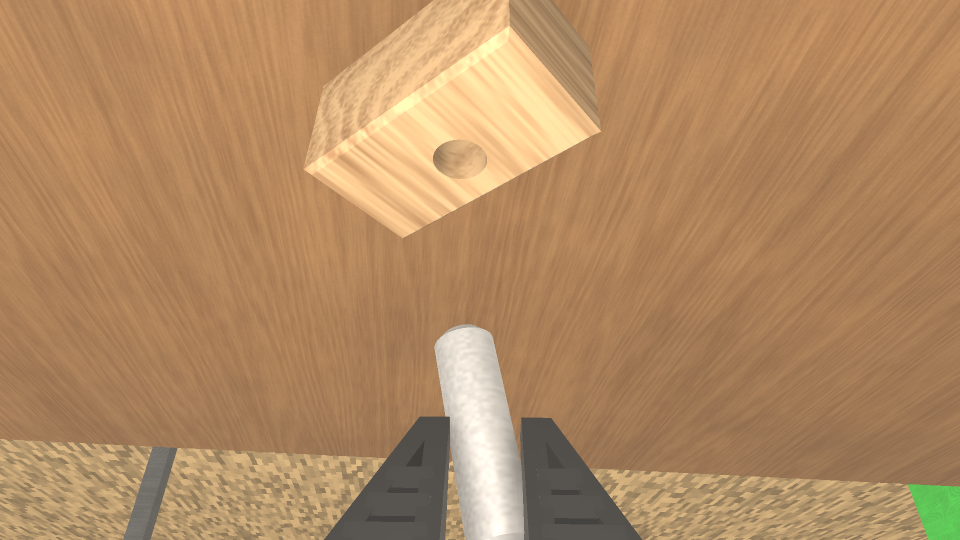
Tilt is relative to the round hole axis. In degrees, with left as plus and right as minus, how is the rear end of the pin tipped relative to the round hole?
-11°

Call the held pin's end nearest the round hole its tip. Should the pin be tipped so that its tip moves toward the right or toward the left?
Its tip should move toward the right.

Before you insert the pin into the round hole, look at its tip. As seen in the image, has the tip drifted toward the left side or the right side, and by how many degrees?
The left side, 11 degrees

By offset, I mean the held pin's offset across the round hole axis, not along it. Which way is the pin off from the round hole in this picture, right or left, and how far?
Right, 1.7 mm

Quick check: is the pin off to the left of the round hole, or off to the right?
It's off to the right.

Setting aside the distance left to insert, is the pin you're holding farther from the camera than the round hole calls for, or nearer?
Farther
